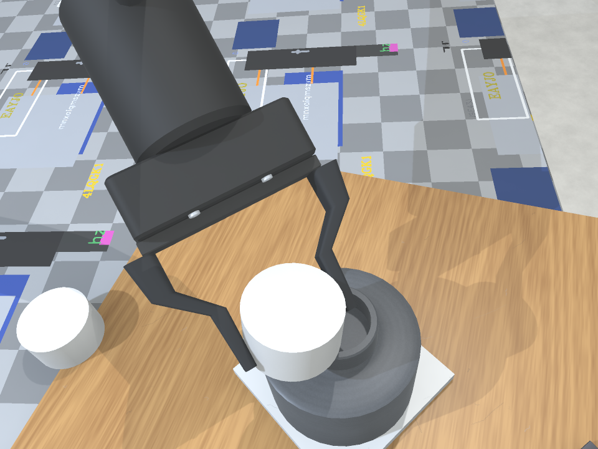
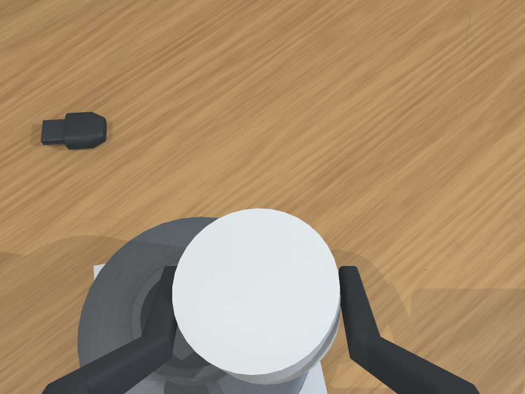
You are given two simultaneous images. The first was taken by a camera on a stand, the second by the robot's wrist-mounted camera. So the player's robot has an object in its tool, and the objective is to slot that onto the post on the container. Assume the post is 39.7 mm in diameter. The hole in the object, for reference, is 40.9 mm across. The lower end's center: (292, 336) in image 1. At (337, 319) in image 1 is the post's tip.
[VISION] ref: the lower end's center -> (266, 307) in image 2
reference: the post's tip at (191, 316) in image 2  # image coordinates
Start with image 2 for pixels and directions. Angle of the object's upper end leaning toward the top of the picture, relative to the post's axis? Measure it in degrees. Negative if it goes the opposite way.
-0.3
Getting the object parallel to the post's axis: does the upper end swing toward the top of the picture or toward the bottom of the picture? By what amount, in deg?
Up, 0.3 degrees
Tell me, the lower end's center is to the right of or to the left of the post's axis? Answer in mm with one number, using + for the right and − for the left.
24.0
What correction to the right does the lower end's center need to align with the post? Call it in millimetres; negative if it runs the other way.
-24.0
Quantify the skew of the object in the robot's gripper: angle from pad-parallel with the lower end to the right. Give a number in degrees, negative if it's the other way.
8.0
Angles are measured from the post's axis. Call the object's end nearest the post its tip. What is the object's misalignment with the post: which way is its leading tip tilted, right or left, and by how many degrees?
Right, 7.9 degrees
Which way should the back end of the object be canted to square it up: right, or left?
It should be canted right.
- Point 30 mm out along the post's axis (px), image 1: (334, 287)
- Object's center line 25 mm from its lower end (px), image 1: (292, 305)
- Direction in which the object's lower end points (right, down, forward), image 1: [-0.02, 0.67, 0.74]
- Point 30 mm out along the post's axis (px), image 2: (178, 292)
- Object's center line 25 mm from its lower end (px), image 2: (254, 287)
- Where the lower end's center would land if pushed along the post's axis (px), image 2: (266, 315)
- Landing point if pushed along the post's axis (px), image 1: (294, 346)
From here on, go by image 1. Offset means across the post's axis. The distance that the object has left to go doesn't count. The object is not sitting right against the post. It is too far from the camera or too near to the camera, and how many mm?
Too near to the camera, by 10.1 mm.
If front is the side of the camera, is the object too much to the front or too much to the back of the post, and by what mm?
Too much to the front, 10.1 mm.
